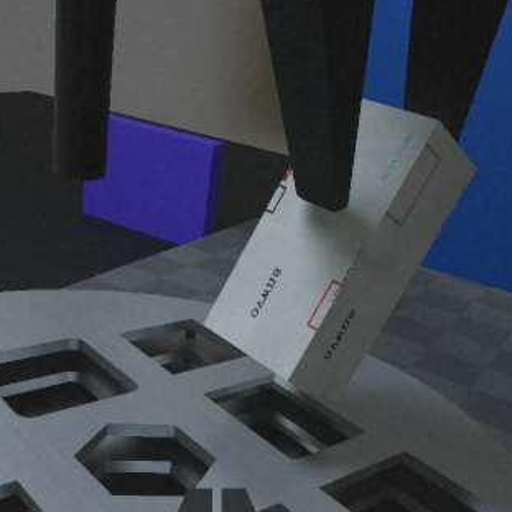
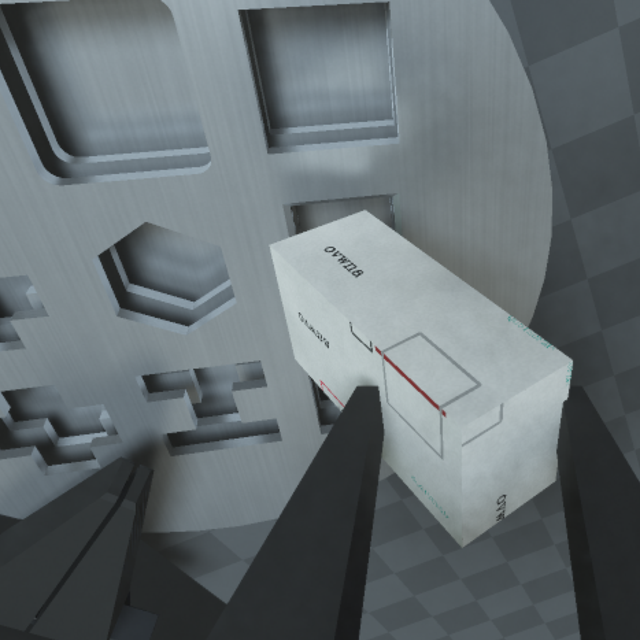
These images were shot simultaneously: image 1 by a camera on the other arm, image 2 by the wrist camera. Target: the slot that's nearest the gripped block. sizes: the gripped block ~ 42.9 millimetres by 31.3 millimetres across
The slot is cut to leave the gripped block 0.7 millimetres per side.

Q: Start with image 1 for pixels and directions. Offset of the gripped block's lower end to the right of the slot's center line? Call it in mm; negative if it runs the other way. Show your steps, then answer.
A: Tip at [269, 363], slot at [283, 412]
Gap along the axis ≈ 19.5 mm
Pushed straight in, it lands at [260, 411]
Its miss has a component of 22.4 px to the left
Scale that way ≈ 2.8 px/mm
Offset = 22.4 / 2.8 = 8.0 mm
So: -8.0
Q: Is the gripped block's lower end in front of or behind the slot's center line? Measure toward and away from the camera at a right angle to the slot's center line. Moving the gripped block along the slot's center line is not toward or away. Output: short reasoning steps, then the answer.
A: Image 1: tip at [269, 363], slot at [283, 412]
Image 2: tip at [329, 286], slot at [350, 262]
Let g be the gap along the axis, d the offset away from image 1's camera, and s the offset to the right in image 1
s ≈ -8.0 mm
In image 1 it looks 15.8 mm out along the axis: 0.87 g + 0.49 d + 0.01 s = 15.8
In image 2 it looks 6.9 mm out along the axis: 0.54 g - 0.59 d + 0.61 s = 6.9
Solving: g = 19.5 mm, d = -2.2 mm
So: In front
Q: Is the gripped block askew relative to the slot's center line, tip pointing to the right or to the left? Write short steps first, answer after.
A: Tip at [269, 363]
50 mm back along its center line: [345, 231]
If it were straight, that would be at [296, 218]
The difference has a component of 51.0 px to the right
At about 3.15 px/mm, that's 51.0 / 3.15 = 16.2 mm
Its rear end leans asin(16.2 / 50) = 19° that way, so its tip points to the left
So: Left
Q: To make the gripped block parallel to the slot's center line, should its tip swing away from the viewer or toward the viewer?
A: Away
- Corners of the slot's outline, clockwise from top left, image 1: [209, 395], [274, 376], [359, 431], [293, 456]
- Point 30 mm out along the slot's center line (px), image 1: [298, 336]
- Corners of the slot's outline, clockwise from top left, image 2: [290, 209], [393, 199], [402, 309], [311, 319]
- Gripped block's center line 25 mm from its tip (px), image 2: [372, 326]
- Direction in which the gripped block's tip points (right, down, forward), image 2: [-0.62, -0.50, 0.61]
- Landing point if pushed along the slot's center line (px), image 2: [327, 253]
